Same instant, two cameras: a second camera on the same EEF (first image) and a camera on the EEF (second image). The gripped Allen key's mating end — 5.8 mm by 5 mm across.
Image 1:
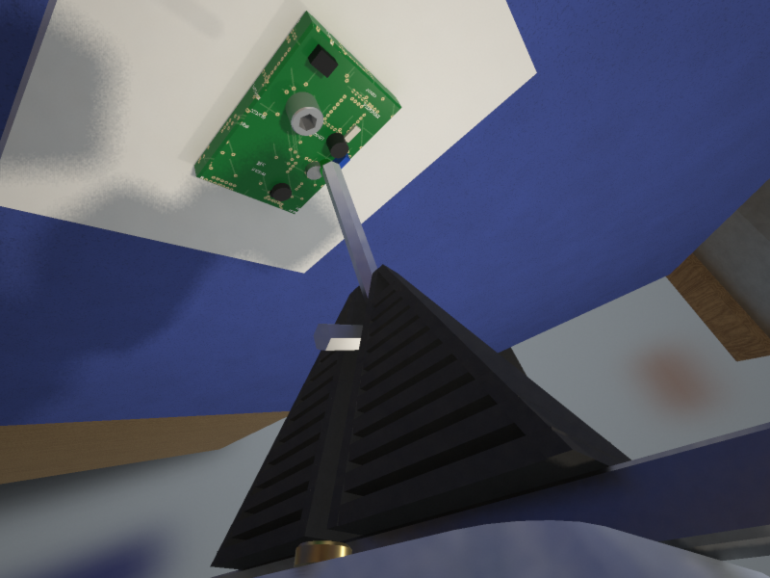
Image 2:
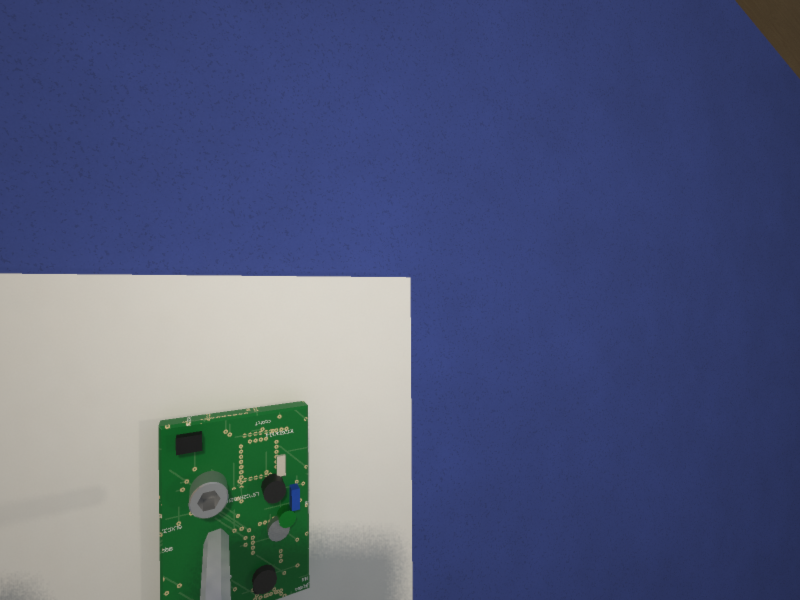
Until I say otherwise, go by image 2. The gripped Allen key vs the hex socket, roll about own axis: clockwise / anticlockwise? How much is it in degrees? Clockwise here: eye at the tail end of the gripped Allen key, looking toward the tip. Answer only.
Anticlockwise, 7°
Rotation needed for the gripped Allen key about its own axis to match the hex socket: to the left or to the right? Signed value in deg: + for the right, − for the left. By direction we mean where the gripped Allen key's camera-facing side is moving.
+7
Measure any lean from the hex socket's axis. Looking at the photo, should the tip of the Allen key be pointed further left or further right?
It should be pointed further left.
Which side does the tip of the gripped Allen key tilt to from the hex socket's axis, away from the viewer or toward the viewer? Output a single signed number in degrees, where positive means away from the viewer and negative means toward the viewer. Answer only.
-2
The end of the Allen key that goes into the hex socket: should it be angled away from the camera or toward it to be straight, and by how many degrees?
Away from the camera, 2°
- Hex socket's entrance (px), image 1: [307, 122]
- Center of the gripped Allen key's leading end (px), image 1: [330, 167]
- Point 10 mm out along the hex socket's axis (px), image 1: [316, 143]
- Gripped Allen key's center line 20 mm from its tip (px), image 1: [348, 219]
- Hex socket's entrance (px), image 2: [208, 500]
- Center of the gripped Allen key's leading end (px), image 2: [216, 538]
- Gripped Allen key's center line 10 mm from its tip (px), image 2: [215, 567]
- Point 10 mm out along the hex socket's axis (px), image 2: [209, 519]
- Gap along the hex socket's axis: 20.3 mm
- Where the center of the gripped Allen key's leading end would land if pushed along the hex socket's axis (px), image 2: [214, 498]
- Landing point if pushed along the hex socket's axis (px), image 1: [312, 123]
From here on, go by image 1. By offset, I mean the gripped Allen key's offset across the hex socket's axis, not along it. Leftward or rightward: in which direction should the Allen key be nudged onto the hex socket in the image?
Leftward
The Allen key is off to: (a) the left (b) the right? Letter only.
b
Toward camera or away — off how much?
1.0 mm away from the camera.
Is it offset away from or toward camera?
Away
